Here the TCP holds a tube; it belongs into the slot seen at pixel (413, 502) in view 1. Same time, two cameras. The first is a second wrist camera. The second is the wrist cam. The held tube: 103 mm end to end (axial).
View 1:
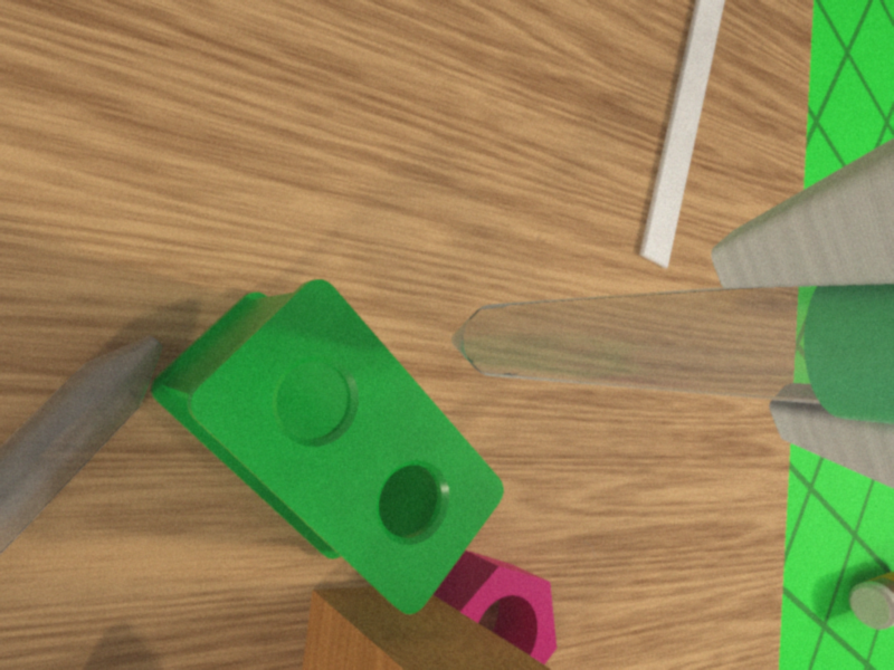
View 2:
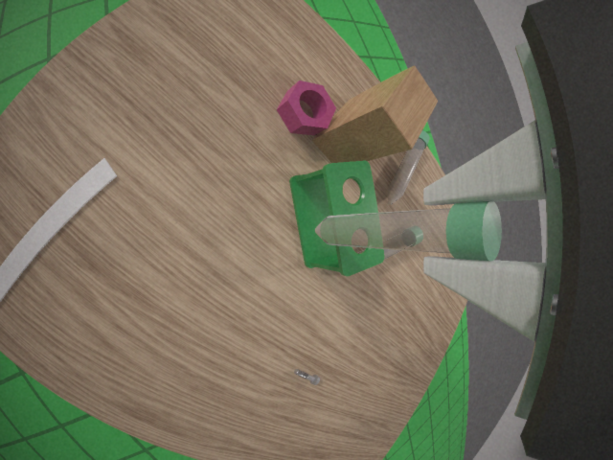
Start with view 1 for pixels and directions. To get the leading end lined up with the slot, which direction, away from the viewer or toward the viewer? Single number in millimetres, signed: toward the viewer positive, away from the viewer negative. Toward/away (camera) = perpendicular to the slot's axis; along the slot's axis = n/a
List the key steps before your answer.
View 1: leading end at (458, 339), slot at (413, 502)
View 2: leading end at (317, 230), slot at (353, 190)
Let g be the gap along the axis, d the offset away from view 1's camera, and s the offset downward in view 1
s ≈ -39.4 mm
In view 1 it looks -4.6 mm out along the axis: 0.53 g + 0.82 d + 0.19 s = -4.6
In view 2 it looks -24.9 mm out along the axis: 0.66 g - 0.41 d + 0.63 s = -24.9
Solving: g = 1.5 mm, d = 2.6 mm
Answer: +2.6

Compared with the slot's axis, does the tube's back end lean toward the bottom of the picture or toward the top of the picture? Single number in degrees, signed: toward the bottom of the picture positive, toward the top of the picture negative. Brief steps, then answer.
Leading end at (458, 339)
50 mm back along its center line: (613, 340)
If it were straight, that would be at (614, 339)
The difference has a component of 1.2 px toward the bottom of the picture
At about 5.61 px/mm, that's 1.2 / 5.61 = 0.2 mm
Its back end leans asin(0.2 / 50) = 0° that way
Answer: 0
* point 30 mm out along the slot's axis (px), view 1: (490, 534)
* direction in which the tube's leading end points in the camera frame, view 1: [-0.52, 0.00, 0.86]
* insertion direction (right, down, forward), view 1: [-0.52, 0.01, 0.85]
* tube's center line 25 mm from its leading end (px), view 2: (344, 230)
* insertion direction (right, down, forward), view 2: [-0.51, 0.00, 0.86]
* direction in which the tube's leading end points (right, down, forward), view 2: [-0.51, 0.00, 0.86]
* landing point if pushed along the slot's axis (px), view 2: (316, 230)
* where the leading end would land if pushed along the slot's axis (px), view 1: (454, 339)

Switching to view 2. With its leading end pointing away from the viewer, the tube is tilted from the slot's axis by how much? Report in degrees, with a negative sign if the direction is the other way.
0
